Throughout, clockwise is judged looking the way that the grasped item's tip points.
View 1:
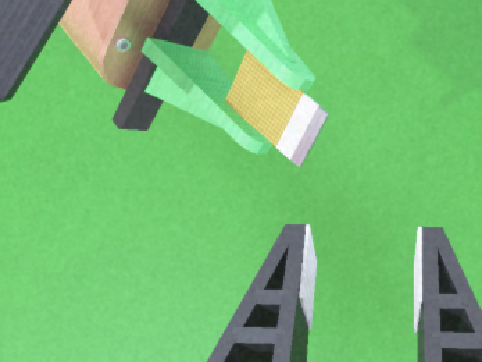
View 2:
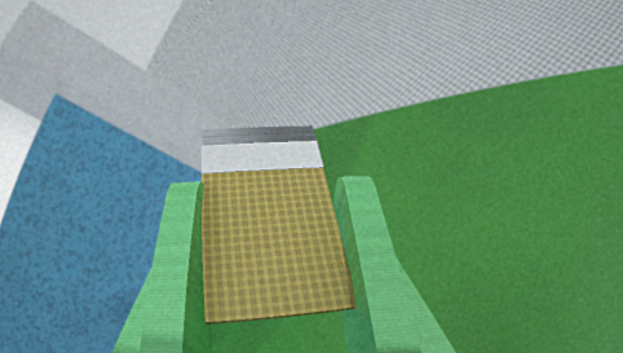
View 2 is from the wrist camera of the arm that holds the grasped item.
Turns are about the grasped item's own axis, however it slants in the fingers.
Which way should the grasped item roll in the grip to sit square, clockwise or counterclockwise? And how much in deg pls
Counterclockwise, 4°

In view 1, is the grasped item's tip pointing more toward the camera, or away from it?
Toward

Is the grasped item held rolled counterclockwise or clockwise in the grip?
Clockwise
